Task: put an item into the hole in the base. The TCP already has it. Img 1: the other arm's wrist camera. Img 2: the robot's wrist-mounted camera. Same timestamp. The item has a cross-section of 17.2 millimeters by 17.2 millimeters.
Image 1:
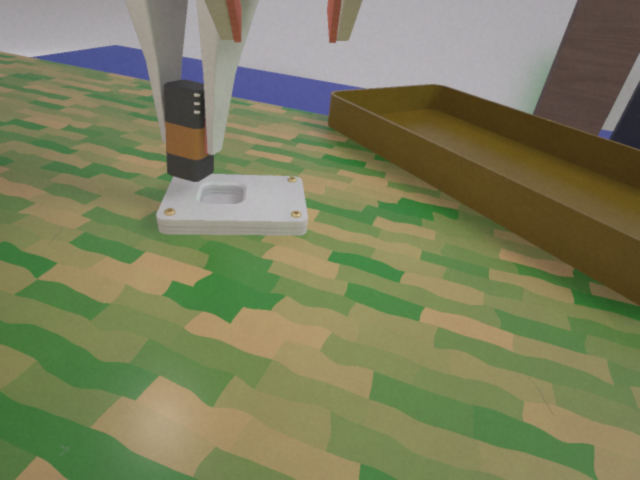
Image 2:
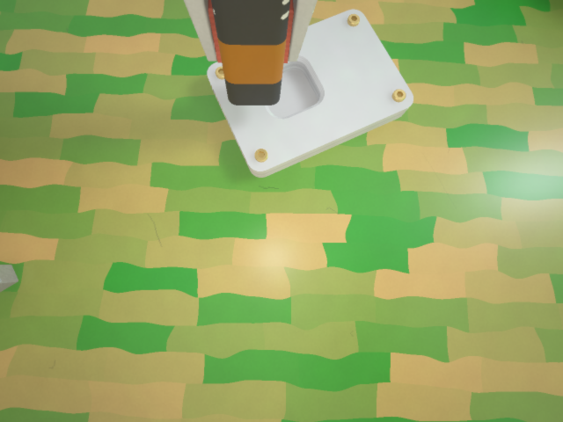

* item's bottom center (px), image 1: [191, 173]
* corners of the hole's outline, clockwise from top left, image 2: [252, 74], [301, 54], [325, 98], [275, 119]
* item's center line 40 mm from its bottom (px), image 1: [190, 85]
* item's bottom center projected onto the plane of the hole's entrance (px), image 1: [193, 192]
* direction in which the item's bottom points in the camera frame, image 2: [-0.06, 0.28, 0.96]
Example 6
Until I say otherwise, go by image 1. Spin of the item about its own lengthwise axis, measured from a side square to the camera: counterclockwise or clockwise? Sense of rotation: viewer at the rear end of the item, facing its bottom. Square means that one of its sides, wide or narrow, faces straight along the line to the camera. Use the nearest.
clockwise
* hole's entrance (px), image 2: [288, 86]
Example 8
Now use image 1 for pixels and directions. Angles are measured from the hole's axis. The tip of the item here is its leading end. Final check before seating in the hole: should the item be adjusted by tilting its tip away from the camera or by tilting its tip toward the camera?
It should be adjusted by tilting its tip 2° away from the camera.
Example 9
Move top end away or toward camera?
toward
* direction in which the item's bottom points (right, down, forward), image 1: [-0.16, 0.85, 0.50]
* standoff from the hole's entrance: 9.8 mm
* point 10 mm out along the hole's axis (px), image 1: [221, 173]
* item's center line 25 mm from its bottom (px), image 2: [251, 16]
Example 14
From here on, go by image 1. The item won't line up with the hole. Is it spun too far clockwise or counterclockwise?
It's spun 22° too far clockwise.
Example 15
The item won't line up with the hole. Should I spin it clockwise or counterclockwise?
Spin it 22° counterclockwise.
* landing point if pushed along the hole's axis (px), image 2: [255, 101]
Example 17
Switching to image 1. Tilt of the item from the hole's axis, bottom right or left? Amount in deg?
left, 5°
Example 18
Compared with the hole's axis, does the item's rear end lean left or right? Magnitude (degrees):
right, 5°
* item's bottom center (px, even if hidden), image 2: [253, 85]
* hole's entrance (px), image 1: [222, 192]
